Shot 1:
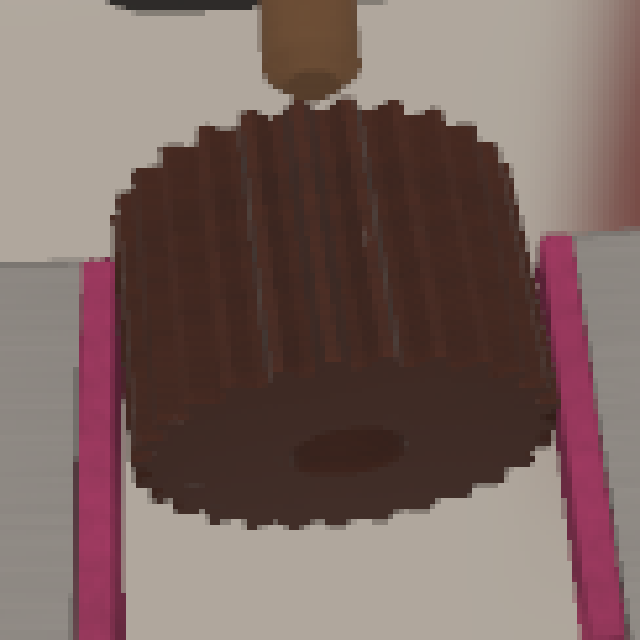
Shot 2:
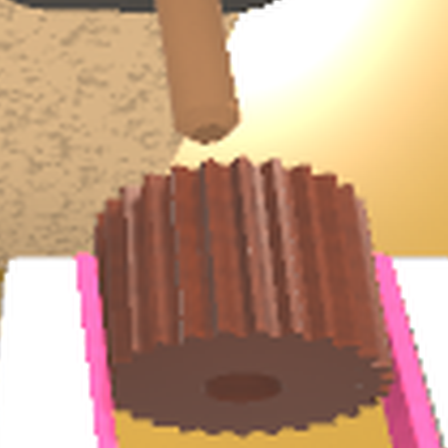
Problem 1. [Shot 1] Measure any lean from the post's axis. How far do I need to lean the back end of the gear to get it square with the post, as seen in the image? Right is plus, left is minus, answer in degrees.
-3°

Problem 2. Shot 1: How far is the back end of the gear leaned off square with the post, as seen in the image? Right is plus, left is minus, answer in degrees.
3°
